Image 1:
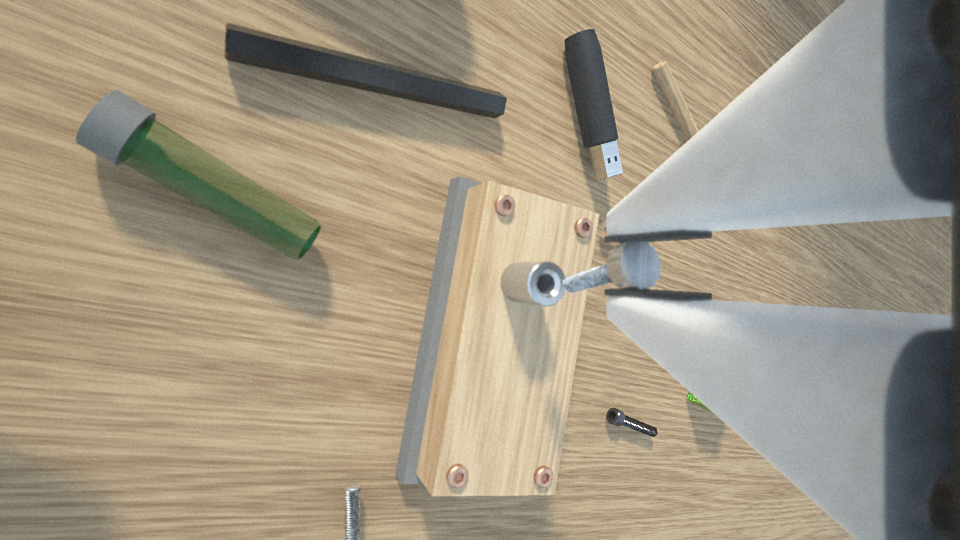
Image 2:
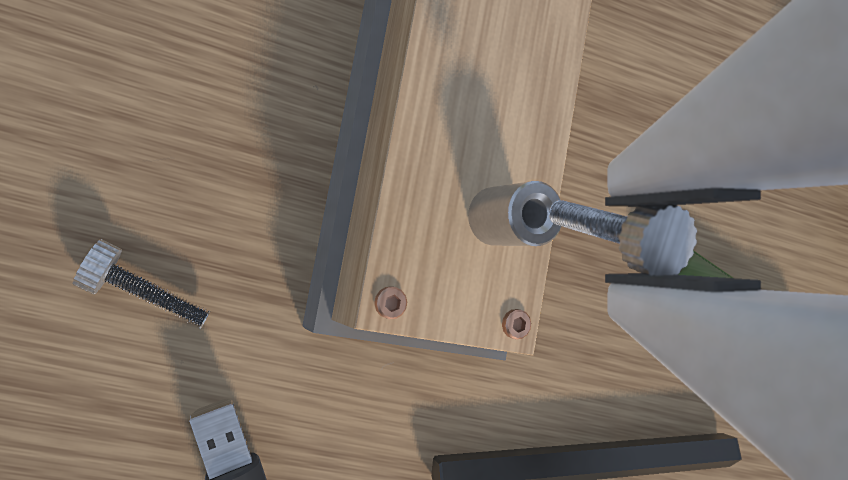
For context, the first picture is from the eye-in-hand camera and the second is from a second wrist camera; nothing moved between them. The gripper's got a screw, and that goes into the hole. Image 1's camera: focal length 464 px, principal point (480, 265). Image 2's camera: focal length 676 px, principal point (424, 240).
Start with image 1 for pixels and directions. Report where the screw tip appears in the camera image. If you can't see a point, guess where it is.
(569, 284)

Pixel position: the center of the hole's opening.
(548, 284)

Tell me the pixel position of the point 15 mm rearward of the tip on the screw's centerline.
(611, 272)

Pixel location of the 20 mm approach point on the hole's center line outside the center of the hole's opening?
(601, 287)

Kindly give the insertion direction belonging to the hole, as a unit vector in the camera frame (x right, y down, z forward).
[-0.41, 0.00, 0.91]

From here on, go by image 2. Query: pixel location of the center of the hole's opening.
(537, 213)

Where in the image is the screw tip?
(558, 212)

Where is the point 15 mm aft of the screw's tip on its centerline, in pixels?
(622, 230)

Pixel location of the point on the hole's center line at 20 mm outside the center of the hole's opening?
(616, 208)

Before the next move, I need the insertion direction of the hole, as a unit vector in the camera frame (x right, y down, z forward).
[-0.40, 0.00, 0.92]

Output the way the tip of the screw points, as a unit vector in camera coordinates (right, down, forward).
[-0.42, -0.20, 0.88]

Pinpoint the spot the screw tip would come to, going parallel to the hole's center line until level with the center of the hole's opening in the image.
(532, 213)

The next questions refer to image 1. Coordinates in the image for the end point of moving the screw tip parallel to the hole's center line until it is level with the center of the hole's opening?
(551, 283)

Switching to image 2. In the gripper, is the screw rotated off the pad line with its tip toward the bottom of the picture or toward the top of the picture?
Up

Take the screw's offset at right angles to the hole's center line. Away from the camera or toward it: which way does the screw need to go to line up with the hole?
away

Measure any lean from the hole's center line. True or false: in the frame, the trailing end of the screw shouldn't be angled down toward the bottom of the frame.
True

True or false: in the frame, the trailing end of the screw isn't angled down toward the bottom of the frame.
False

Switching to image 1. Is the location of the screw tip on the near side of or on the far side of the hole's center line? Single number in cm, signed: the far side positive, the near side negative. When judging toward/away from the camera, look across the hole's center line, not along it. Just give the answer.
+0.10

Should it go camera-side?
Yes.
